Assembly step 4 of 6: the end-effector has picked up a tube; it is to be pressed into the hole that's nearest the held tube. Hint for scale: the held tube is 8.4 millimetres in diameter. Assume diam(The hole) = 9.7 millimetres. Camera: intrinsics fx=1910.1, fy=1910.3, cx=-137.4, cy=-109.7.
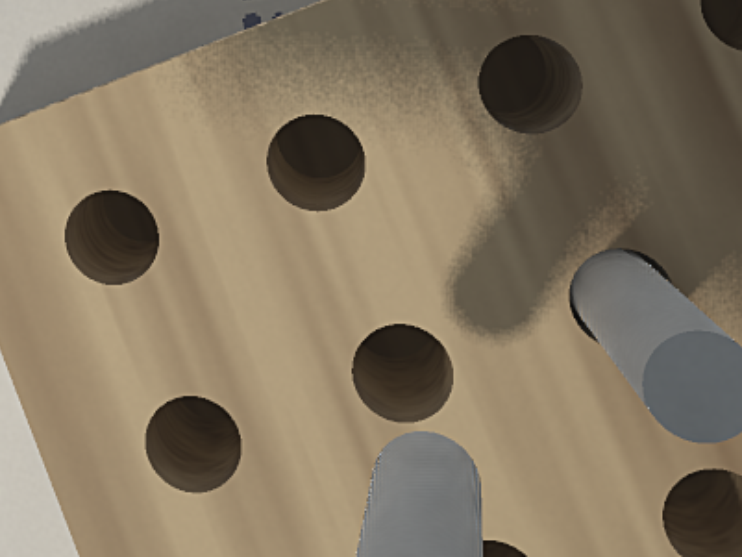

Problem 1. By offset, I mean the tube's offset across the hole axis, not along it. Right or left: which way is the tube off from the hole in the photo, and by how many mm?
Right, 0.7 mm
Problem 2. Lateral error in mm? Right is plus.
0.7 mm
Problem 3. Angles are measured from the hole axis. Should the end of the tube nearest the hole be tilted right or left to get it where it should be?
left
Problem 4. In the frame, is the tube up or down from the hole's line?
It's down from the line in the frame.
